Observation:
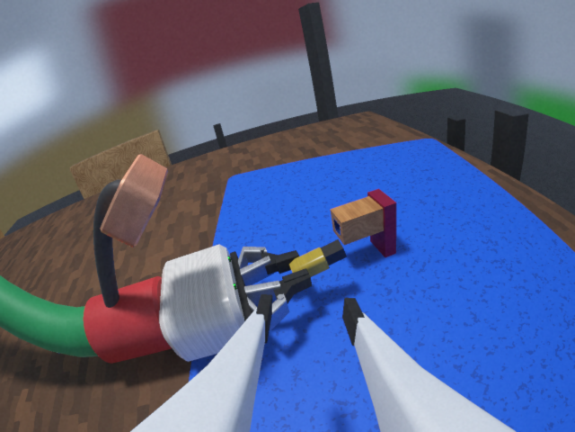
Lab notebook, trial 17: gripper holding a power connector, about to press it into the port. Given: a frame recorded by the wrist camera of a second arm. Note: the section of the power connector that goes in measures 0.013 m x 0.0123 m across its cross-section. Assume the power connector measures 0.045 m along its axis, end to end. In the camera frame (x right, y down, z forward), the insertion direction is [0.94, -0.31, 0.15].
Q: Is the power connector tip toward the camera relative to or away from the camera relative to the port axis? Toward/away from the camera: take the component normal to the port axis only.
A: toward

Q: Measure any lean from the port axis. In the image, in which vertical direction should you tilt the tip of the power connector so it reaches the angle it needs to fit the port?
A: Down

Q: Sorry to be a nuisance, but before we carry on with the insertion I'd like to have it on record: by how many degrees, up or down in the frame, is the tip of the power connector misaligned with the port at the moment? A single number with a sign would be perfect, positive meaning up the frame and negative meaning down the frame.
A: +6°

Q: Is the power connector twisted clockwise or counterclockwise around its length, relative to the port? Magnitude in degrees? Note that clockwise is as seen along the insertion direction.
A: Hard to tell from this view: somewhere between 26° clockwise and 4° counterclockwise. A closer look or another angle would help.

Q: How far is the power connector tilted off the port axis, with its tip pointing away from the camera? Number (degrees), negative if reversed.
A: -11
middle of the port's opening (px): (337, 227)
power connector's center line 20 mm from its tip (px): (321, 259)
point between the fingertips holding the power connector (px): (303, 267)
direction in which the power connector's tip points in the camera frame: [0.90, -0.43, -0.03]
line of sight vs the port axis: 74°
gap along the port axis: 9.3 mm
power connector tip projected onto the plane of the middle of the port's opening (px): (353, 244)
